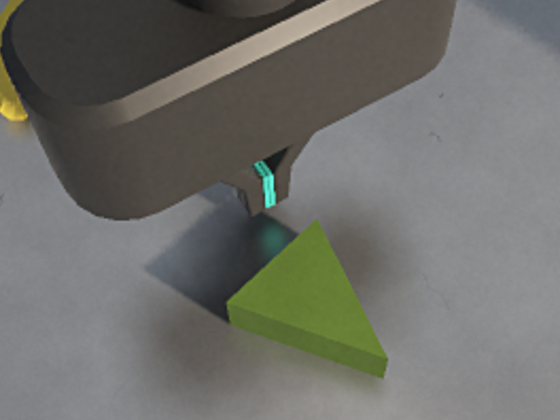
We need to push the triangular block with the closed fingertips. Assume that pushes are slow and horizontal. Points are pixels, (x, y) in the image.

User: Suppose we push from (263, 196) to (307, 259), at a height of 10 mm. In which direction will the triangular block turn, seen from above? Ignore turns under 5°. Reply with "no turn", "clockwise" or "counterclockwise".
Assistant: clockwise

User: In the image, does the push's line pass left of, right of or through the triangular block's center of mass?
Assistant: Right of it

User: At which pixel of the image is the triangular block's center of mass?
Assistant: (309, 303)
